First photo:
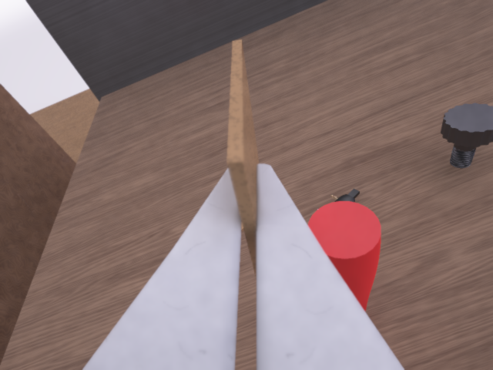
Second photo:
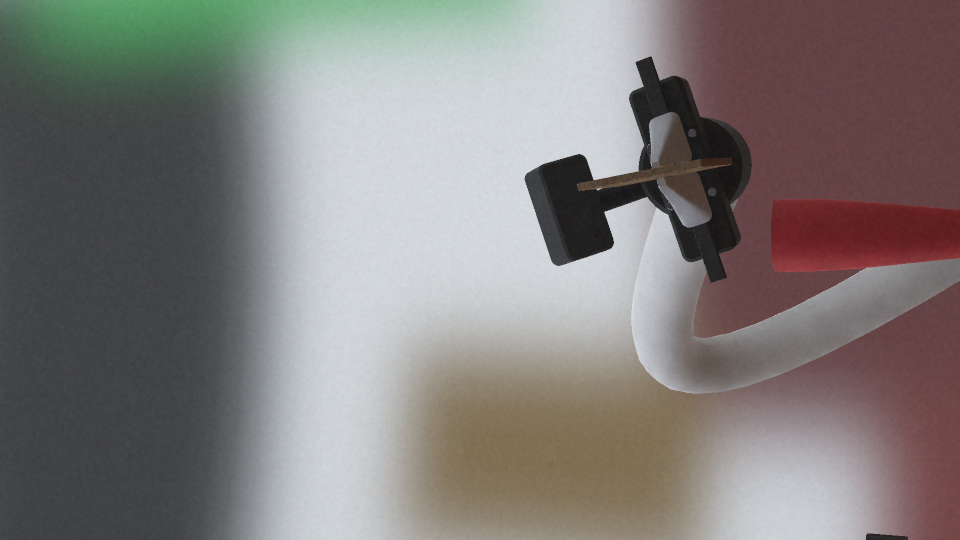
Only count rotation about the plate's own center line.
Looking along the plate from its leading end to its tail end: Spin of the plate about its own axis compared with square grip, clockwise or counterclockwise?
clockwise
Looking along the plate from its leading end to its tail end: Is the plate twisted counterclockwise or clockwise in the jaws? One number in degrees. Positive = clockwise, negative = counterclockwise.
8
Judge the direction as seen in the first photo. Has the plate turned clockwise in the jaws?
no
